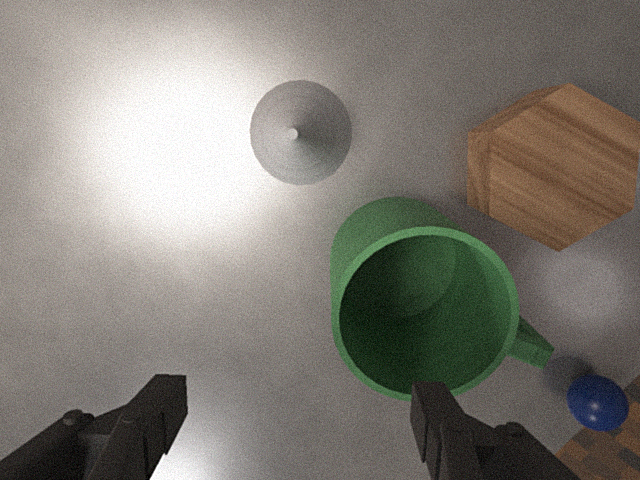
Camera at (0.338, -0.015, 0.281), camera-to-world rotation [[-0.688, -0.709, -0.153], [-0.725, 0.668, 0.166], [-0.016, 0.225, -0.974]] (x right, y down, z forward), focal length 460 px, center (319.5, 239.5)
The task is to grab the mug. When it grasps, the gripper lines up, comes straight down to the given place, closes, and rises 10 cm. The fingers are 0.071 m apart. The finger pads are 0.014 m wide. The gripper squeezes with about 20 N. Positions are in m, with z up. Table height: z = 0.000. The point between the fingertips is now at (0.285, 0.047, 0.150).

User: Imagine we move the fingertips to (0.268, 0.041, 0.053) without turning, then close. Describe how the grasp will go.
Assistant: It's held firmly, and lifts cleanly.
